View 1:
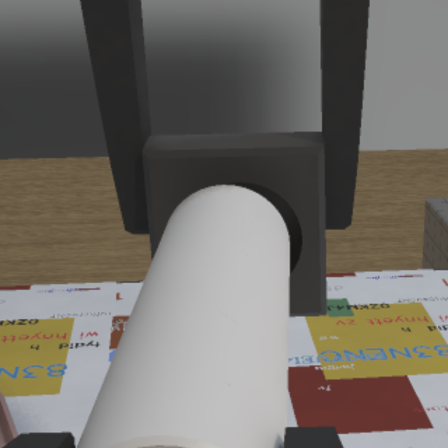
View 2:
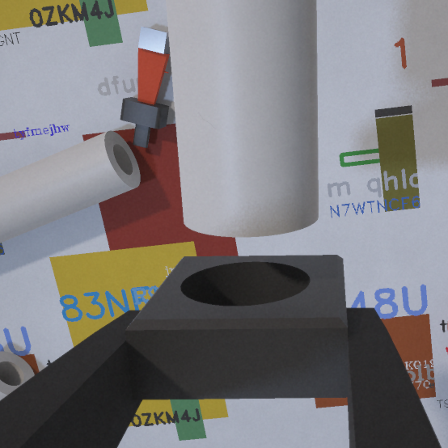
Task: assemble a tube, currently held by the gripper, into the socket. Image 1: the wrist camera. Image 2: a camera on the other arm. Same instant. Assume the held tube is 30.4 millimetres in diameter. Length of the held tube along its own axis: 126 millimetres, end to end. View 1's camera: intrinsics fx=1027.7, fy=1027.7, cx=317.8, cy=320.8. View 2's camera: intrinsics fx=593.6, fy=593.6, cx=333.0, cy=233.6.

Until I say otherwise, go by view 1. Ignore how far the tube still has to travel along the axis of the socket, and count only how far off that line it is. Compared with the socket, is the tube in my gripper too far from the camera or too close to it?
It's too close to the camera.
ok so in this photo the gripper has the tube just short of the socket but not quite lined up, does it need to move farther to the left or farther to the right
farther to the right
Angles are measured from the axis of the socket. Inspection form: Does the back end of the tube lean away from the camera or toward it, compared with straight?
The back end leans 2° toward the camera.
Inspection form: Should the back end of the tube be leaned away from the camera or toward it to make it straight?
The back end should be leaned 2° away from the camera.
